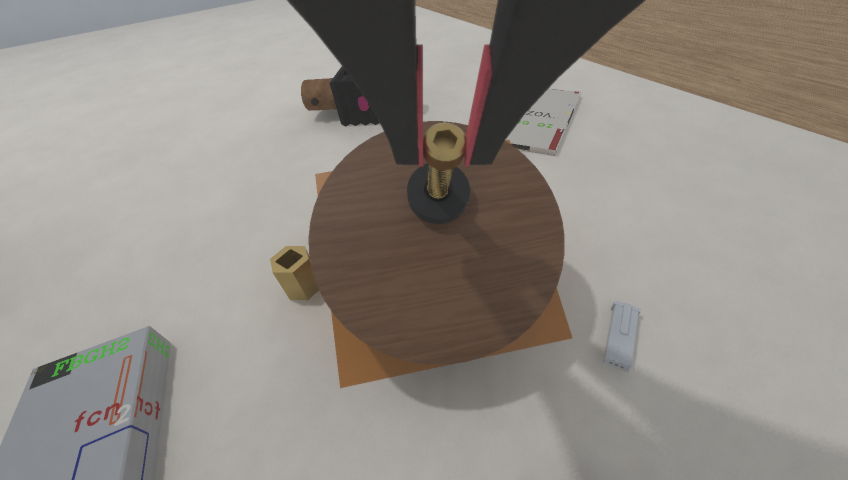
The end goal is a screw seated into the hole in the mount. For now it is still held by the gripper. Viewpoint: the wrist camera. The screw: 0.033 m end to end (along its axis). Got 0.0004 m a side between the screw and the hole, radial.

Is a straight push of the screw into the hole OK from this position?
Yes. It's lined up and straight, so guide it straight in.

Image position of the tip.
(437, 189)

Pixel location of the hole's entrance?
(438, 189)

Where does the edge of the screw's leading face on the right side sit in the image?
(447, 190)

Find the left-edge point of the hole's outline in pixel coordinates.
(426, 188)

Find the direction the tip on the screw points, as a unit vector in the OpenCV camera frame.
[-0.03, 0.28, 0.96]

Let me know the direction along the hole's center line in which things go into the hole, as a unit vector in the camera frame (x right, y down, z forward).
[0.00, 0.30, 0.95]

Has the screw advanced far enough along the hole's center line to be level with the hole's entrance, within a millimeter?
Yes

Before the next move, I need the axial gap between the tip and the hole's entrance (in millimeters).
1

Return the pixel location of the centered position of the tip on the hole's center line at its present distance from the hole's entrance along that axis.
(438, 188)

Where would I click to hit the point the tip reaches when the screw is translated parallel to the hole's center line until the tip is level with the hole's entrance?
(437, 190)
